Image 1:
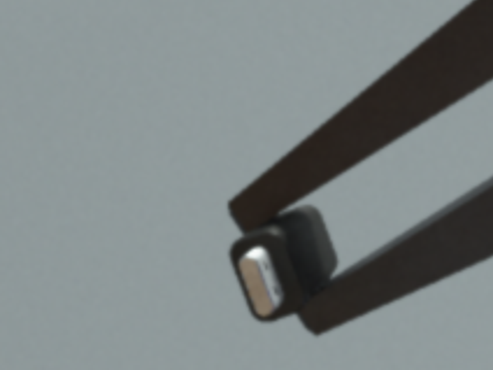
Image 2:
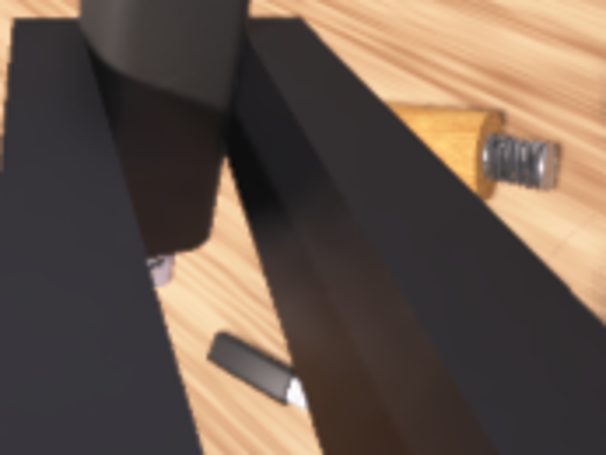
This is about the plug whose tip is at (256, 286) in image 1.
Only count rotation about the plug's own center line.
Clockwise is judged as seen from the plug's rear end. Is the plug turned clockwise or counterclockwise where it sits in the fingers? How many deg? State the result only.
counterclockwise, 13°
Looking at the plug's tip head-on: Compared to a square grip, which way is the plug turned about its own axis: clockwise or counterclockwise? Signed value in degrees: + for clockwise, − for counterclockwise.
+13
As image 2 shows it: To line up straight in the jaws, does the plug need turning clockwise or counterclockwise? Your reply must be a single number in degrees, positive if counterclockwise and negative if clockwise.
-13
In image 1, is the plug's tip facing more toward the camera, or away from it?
toward
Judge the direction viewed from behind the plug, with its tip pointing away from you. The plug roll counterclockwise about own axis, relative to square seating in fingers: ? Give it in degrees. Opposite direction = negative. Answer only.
+13
